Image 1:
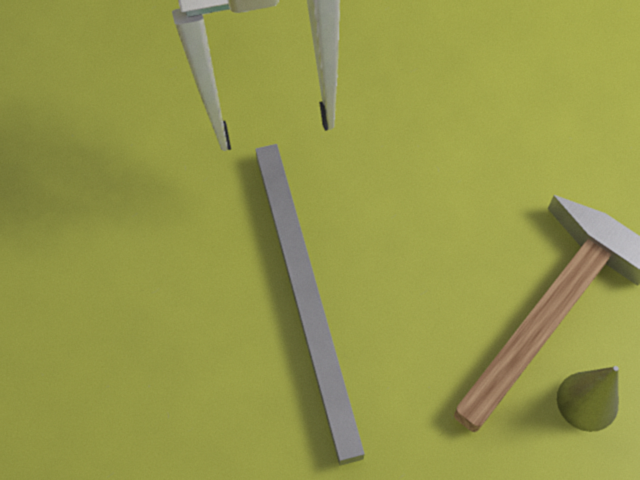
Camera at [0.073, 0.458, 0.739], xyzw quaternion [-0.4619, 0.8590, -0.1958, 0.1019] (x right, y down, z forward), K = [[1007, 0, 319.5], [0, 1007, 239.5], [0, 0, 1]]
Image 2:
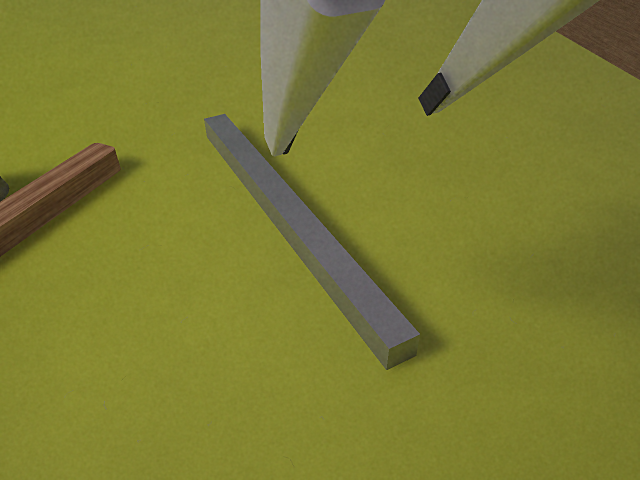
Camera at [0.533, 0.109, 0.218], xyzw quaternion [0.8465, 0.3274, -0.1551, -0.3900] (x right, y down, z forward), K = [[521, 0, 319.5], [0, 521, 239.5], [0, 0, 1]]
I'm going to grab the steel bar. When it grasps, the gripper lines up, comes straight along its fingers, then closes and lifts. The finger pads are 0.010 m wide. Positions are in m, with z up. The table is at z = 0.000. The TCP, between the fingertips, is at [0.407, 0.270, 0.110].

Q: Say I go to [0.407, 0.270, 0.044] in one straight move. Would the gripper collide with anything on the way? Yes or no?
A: No
